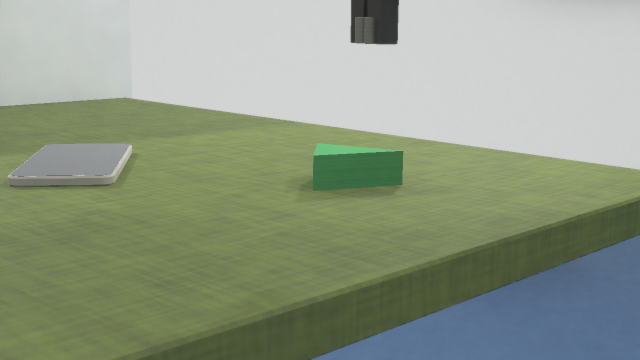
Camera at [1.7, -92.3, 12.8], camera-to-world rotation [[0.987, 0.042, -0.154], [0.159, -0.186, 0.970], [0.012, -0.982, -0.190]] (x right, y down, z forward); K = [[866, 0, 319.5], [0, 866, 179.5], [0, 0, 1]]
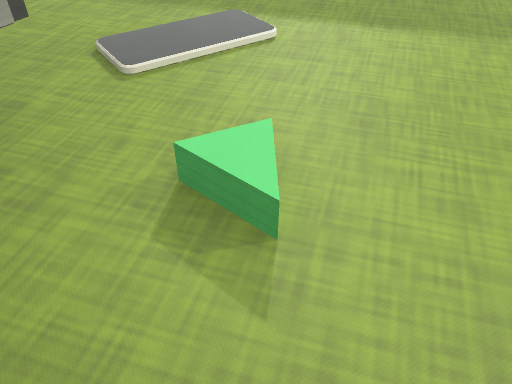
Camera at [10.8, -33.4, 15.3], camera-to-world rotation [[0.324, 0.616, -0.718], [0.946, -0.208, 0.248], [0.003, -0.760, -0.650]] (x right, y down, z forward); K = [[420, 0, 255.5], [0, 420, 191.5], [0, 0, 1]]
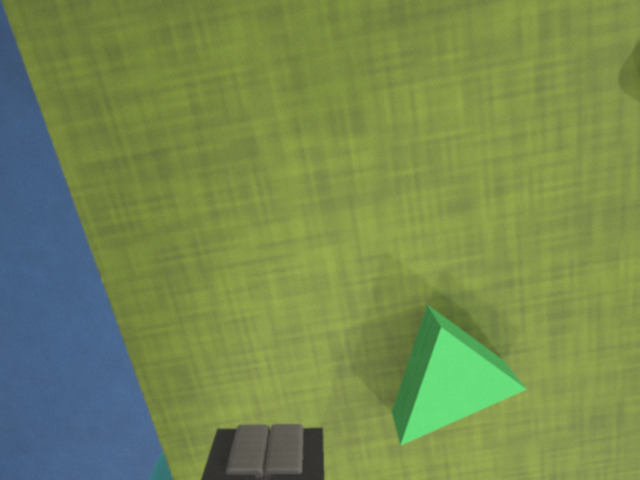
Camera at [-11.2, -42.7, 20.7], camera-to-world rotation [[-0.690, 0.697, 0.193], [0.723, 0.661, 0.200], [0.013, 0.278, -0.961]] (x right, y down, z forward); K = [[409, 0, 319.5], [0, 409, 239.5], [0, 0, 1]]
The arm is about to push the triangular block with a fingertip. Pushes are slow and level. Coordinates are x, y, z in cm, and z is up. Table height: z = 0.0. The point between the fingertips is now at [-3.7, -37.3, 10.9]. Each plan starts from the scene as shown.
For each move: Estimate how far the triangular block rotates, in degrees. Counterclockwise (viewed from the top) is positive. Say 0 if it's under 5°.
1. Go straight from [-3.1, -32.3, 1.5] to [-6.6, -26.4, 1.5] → 44
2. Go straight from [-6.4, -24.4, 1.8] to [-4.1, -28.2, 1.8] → -31
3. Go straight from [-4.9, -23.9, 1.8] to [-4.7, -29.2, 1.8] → -42
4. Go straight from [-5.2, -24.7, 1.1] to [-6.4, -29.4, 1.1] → -31
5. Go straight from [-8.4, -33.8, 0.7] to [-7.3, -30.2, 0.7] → -11
